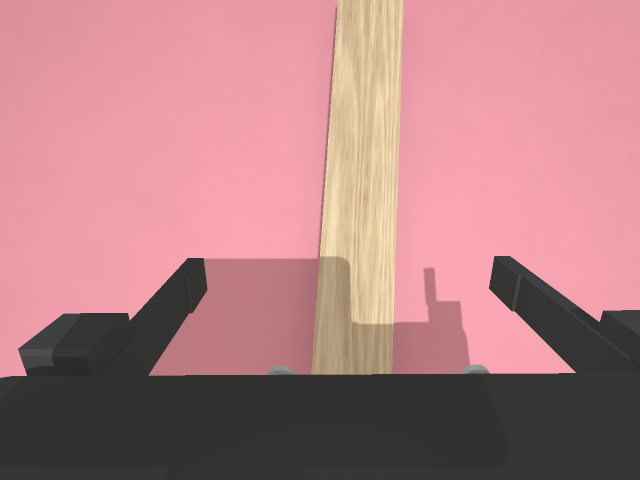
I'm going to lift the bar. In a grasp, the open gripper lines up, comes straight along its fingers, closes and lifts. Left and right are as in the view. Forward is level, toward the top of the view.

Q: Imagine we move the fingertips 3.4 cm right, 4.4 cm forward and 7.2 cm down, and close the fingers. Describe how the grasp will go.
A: It's held firmly, and lifts cleanly.
